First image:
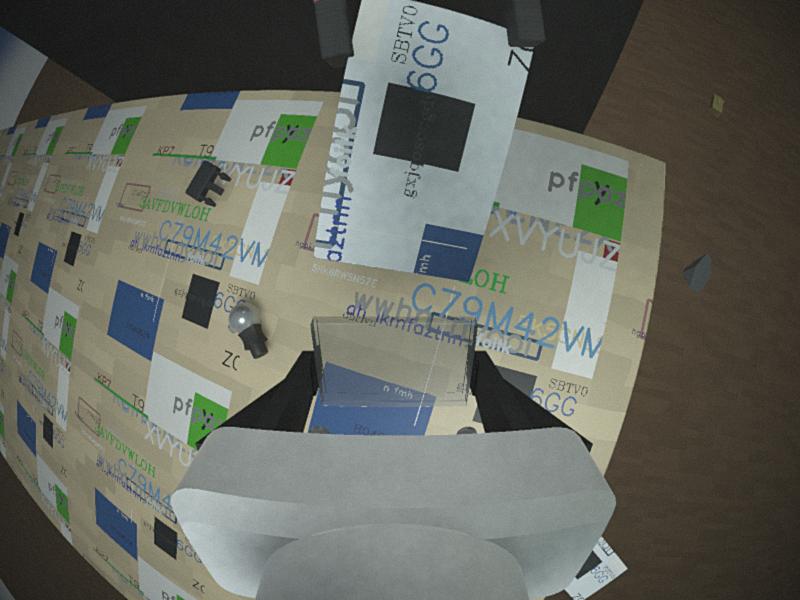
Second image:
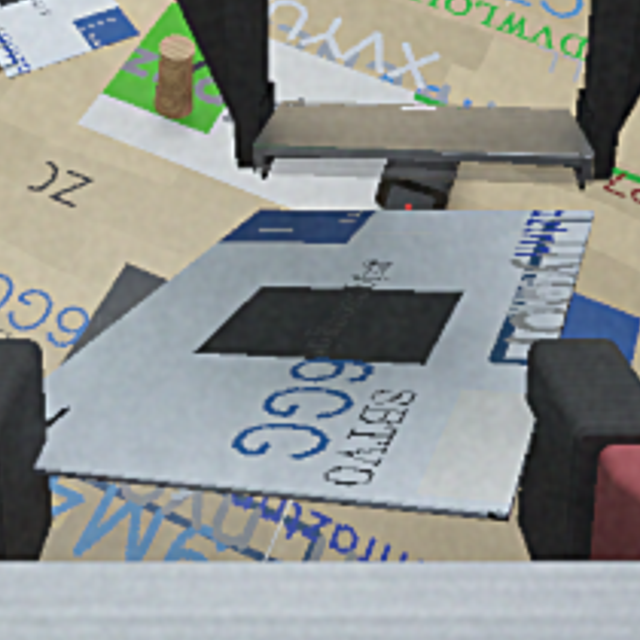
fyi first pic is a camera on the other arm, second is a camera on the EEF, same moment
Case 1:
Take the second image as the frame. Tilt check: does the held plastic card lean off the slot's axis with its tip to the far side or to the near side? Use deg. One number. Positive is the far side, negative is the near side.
0

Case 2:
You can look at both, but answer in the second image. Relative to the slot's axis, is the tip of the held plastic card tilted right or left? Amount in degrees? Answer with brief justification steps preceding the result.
Tip at (418, 212)
50 mm back along its center line: (322, 332)
If it were straight, that would be at (411, 340)
The difference has a component of 89.3 px left
At about 8.61 px/mm, that's 89.3 / 8.61 = 10.4 mm
Its back end leans asin(10.4 / 50) = 12° that way, so its tip points right
So: 12° right

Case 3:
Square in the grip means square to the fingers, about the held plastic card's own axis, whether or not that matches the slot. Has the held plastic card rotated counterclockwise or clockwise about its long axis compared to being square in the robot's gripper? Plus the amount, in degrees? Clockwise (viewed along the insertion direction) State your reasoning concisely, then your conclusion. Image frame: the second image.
Across its tip, its midline runs from (267, 211) to (585, 213)
Square in the fingers, that would run from (266, 197) to (584, 229)
So it's rolled about 6° counterclockwise
So: 6° counterclockwise

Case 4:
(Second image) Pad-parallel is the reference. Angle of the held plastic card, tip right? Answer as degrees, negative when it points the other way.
19

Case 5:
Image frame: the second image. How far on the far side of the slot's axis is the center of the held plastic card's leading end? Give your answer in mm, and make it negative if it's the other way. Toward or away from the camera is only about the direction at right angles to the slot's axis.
3.1

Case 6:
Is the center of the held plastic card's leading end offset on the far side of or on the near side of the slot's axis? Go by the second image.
far side

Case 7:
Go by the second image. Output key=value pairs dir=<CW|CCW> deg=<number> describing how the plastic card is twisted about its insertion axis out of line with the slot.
dir=CCW deg=6

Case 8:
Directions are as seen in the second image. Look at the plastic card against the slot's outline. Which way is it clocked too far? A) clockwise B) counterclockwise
B
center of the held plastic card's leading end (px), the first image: (393, 269)
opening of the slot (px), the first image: (394, 319)
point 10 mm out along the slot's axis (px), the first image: (394, 293)
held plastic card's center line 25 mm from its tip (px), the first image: (410, 197)
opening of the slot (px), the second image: (420, 165)
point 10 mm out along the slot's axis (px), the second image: (419, 180)
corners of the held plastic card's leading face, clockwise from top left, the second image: (267, 209), (585, 210), (585, 216), (267, 214)
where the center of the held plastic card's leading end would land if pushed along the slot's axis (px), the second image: (419, 182)
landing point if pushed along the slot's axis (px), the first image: (394, 315)

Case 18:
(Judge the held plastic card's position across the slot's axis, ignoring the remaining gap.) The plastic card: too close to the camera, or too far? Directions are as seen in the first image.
Too far
